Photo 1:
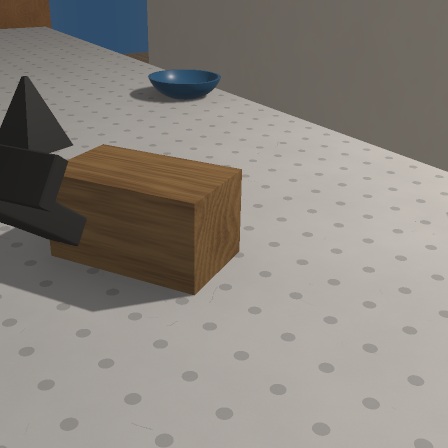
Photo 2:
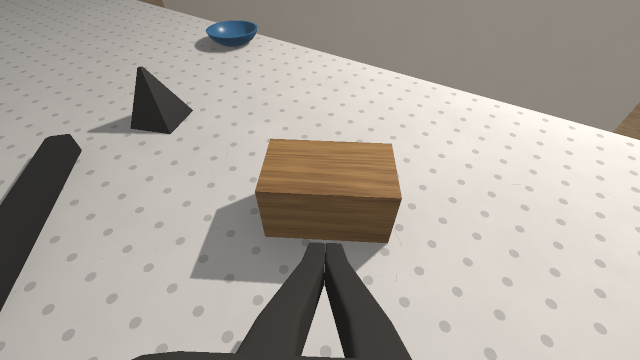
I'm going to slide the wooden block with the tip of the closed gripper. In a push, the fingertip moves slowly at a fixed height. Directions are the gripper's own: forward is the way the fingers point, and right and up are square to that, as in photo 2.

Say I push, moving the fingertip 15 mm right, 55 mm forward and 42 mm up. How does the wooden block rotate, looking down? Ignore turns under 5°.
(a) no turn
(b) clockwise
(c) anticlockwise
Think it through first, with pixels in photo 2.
The push goes from [324, 255] to [348, 170].
In photo 2, it goes mostly up.
The center of mass is at [328, 190]. Projected to the push's height, it's at [329, 172].
The push's line passes right of the center of mass.
Pushing up, right of the center of mass, turns it counterclockwise.
Answer: c

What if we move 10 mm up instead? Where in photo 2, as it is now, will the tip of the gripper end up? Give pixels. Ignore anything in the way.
[325, 238]

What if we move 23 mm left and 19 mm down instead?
[283, 285]

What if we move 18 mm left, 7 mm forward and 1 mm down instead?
[294, 250]

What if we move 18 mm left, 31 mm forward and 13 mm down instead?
[298, 254]

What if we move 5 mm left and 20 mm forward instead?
[316, 241]
